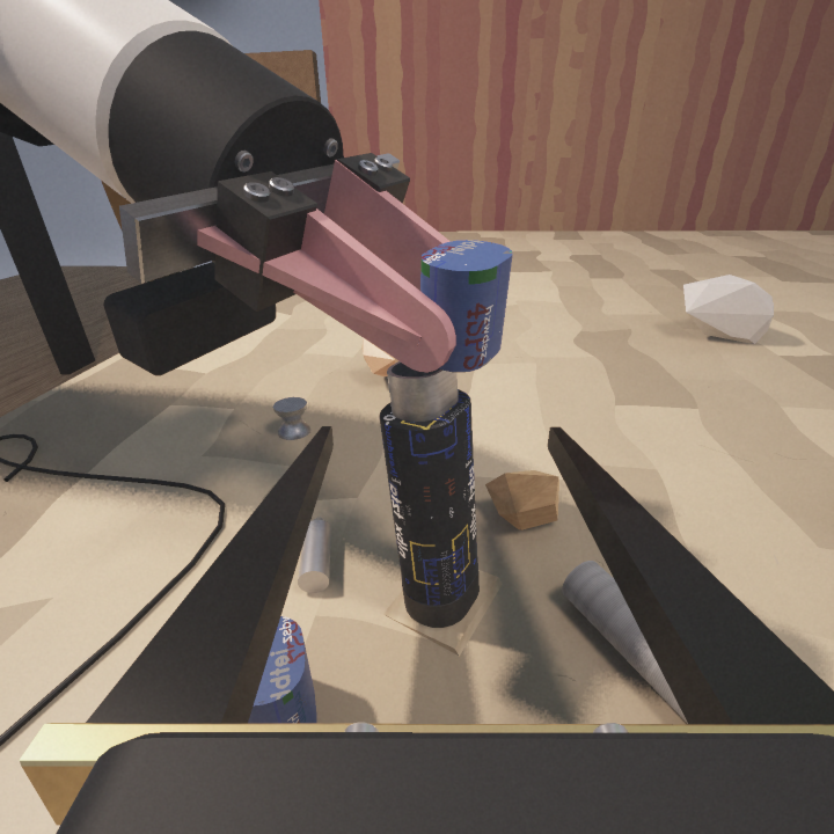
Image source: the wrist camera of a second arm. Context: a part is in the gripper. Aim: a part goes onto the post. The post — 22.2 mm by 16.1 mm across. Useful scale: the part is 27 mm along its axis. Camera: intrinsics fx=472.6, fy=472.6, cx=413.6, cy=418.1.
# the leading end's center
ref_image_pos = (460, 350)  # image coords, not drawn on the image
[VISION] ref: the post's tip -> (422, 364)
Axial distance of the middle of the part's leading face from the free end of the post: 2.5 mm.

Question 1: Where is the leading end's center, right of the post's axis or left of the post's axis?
Right
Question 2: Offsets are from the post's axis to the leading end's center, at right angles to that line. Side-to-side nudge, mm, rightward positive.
-11 mm
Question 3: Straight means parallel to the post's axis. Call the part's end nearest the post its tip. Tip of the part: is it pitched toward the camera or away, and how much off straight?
Away, 10°
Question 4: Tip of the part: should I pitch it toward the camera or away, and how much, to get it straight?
Toward, 10°
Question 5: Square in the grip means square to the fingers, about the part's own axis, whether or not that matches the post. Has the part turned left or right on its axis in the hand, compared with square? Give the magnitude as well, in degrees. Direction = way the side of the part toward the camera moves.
0°
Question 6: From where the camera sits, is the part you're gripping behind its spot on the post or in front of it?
Behind
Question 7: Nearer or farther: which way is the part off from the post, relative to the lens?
Farther
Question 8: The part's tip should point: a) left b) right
b
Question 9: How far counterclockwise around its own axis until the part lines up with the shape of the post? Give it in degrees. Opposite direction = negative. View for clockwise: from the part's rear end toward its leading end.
0
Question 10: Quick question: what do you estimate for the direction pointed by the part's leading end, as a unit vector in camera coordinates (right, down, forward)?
[-0.01, 0.81, 0.59]
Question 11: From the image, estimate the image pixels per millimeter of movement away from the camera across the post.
1.2
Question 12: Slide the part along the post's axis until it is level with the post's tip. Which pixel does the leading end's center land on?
(461, 358)
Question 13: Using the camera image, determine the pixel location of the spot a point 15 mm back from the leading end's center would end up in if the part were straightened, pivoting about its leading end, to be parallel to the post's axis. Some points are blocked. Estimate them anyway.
(458, 297)
